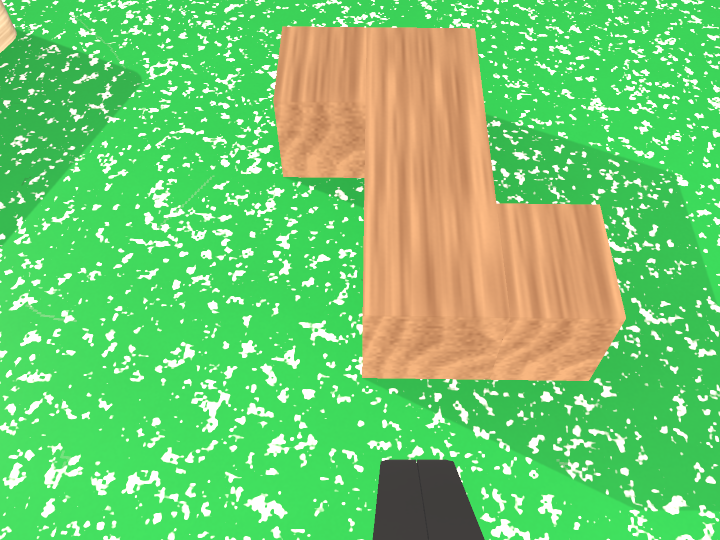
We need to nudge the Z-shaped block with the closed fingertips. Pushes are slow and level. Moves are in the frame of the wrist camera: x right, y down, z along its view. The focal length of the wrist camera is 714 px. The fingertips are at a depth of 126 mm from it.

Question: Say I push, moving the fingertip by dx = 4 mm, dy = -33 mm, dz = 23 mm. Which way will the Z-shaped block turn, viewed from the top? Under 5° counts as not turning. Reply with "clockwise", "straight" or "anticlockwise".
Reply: straight

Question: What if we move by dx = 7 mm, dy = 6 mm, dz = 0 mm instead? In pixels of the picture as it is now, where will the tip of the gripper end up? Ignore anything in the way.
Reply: (456, 500)

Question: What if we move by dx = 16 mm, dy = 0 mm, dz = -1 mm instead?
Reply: (507, 470)

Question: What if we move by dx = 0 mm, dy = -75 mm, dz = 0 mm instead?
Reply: (416, 44)
